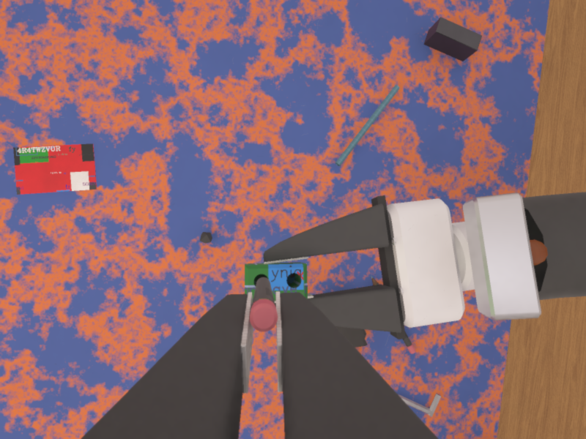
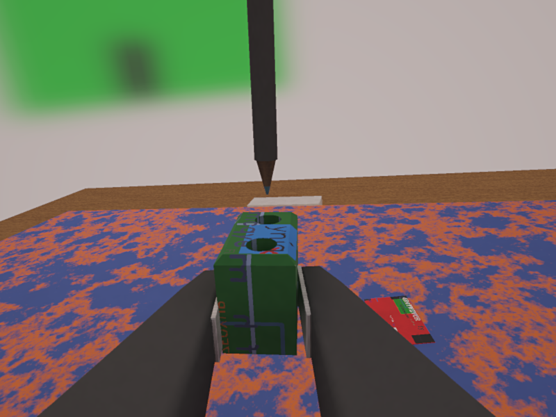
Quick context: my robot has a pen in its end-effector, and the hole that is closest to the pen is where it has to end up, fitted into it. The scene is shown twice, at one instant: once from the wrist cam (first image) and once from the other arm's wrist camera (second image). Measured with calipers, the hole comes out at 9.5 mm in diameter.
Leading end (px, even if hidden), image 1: (263, 282)
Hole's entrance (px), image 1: (261, 281)
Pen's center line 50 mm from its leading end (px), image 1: (263, 291)
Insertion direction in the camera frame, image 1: [-0.13, 0.09, 0.99]
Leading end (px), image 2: (267, 194)
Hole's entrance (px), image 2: (268, 219)
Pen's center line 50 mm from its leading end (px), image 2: (261, 34)
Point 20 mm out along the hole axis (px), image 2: (265, 164)
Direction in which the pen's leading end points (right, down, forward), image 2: [0.03, 0.96, 0.29]
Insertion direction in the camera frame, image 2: [0.03, 0.94, 0.33]
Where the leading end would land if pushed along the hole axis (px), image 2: (268, 220)
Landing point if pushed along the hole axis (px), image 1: (262, 281)

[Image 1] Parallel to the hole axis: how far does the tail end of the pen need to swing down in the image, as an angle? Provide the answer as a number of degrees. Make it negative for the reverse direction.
0

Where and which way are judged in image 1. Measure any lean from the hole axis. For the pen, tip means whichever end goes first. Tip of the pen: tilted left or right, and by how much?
Right by 3°

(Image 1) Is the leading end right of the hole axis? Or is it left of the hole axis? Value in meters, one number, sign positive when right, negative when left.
0.0008

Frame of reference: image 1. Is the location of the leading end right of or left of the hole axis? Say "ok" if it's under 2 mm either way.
ok
